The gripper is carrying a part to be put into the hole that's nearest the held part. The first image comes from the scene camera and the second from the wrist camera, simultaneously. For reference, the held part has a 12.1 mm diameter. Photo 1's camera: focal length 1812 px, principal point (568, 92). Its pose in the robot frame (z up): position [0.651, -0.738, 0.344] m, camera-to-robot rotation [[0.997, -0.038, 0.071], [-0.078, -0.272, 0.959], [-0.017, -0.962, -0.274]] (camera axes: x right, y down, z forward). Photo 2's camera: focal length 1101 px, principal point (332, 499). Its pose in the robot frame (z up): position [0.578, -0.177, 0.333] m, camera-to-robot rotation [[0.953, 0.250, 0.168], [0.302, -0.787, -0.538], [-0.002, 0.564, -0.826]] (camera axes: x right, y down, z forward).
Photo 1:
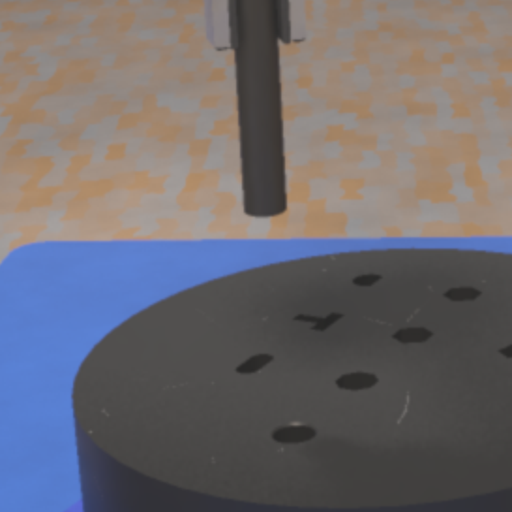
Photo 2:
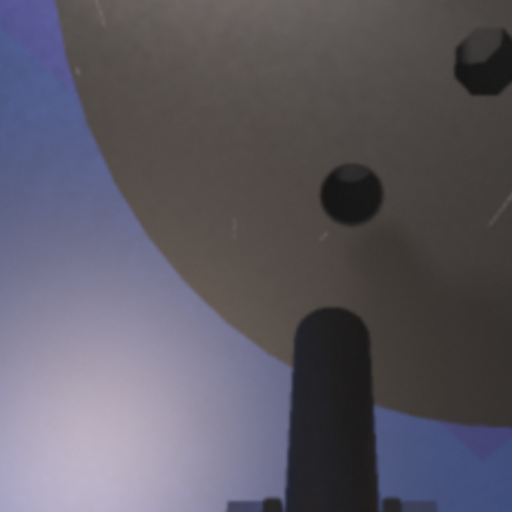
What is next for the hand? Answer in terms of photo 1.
Swing the part's back end 2 deg away from the camera, pivoting on its tip. Shift the part 4.0 mm right and 0.6 mm away from the camera. Then guide it straight in.
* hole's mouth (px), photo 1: (294, 432)
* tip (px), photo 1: (265, 209)
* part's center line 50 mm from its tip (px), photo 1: (256, 37)
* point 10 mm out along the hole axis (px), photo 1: (292, 401)
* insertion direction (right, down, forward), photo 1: [0.02, 0.96, 0.27]
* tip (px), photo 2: (332, 341)
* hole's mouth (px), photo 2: (351, 195)
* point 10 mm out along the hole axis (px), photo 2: (352, 212)
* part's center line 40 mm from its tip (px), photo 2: (332, 488)
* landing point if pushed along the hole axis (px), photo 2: (332, 194)
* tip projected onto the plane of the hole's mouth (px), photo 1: (280, 435)
